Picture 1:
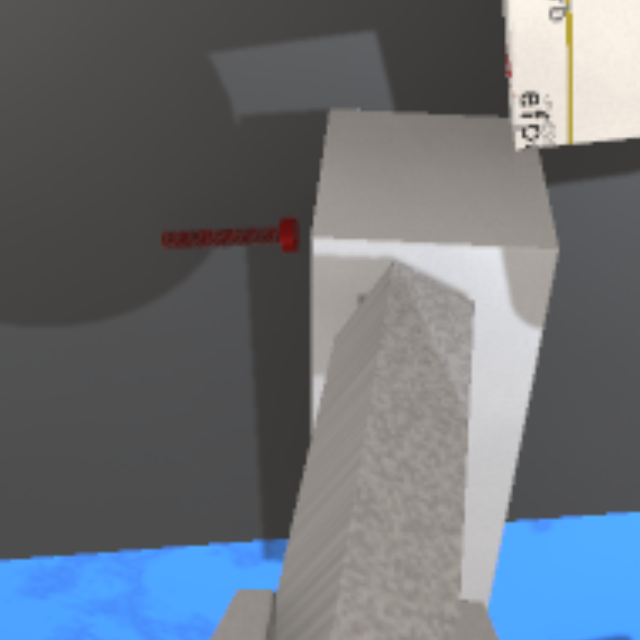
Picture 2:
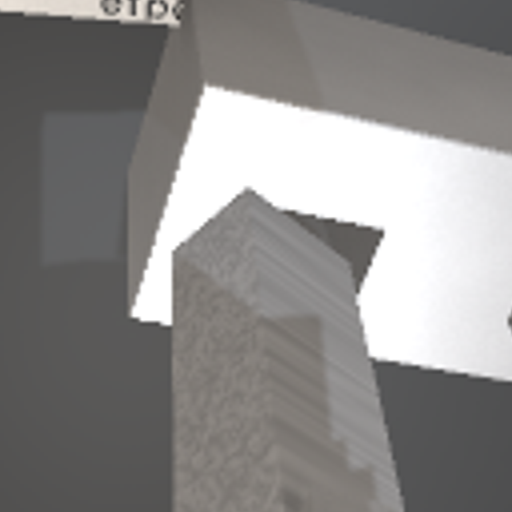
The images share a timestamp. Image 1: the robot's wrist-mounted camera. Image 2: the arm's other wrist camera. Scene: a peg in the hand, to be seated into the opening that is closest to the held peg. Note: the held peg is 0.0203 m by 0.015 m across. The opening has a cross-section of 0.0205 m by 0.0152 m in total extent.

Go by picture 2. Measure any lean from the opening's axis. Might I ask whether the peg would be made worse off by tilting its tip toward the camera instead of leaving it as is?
Yes
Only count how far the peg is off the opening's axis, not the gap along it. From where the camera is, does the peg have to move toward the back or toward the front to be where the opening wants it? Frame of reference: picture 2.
back
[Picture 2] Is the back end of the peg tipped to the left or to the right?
left
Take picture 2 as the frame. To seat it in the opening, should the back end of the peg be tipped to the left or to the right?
right
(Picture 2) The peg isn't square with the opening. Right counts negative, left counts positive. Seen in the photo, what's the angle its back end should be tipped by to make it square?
-3°
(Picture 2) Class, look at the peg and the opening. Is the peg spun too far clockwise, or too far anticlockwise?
clockwise
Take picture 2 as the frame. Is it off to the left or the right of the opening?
left
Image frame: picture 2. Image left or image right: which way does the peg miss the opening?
Image left
